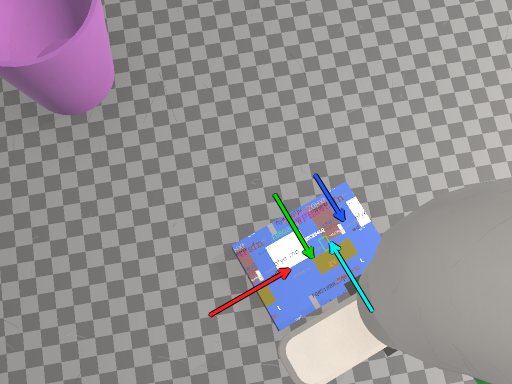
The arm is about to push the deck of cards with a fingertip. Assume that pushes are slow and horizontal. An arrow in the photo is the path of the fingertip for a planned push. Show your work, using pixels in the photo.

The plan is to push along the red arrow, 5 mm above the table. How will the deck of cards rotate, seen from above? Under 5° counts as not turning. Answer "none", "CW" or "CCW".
Center of mass: [312, 255]
Path: [210, 314] to [288, 270]
The line of the push goes through the center of mass.
That leaves almost no lever to turn it.
Answer: none
